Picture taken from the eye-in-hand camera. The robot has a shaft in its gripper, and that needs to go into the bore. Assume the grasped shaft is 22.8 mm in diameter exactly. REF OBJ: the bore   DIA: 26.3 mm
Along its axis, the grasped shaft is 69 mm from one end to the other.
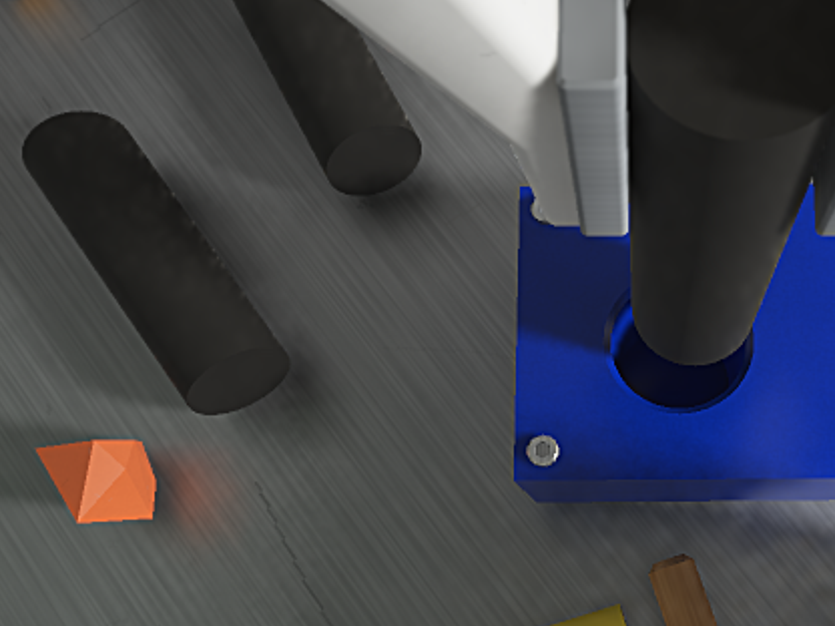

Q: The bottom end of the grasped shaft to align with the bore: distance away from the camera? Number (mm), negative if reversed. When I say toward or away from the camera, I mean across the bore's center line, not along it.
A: -5

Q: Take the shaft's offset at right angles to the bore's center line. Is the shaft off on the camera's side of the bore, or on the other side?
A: the other side

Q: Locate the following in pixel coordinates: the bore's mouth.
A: (678, 340)

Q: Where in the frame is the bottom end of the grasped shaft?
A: (693, 306)

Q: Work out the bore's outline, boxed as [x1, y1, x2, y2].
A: [611, 276, 746, 406]

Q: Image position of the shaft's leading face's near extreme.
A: (683, 364)

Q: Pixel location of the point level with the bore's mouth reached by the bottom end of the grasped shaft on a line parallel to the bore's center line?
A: (691, 319)

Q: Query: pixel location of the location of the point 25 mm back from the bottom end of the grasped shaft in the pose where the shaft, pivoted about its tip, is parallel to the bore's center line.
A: (704, 244)

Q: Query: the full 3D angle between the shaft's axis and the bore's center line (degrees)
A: 0
